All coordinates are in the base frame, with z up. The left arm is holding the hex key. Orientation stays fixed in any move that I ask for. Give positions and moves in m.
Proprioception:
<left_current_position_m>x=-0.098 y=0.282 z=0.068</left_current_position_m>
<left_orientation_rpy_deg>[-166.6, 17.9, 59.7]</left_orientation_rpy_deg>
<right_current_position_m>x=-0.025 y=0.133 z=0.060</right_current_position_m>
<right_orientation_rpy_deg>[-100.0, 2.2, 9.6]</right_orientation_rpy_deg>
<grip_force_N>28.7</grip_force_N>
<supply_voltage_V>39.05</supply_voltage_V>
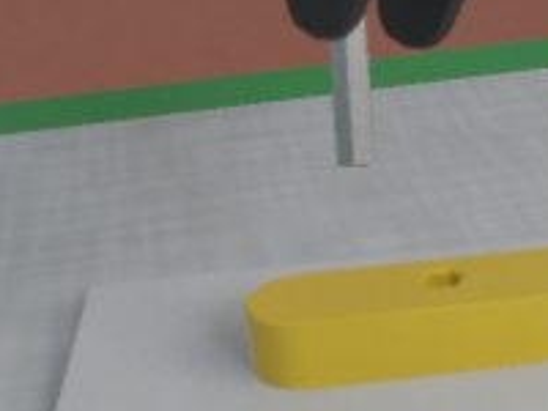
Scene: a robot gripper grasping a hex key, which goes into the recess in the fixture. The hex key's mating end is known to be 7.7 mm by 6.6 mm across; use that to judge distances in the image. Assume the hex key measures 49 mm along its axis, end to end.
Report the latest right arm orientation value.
[-100.0, 2.2, 9.6]
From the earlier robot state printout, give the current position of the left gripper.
x=-0.098 y=0.282 z=0.068
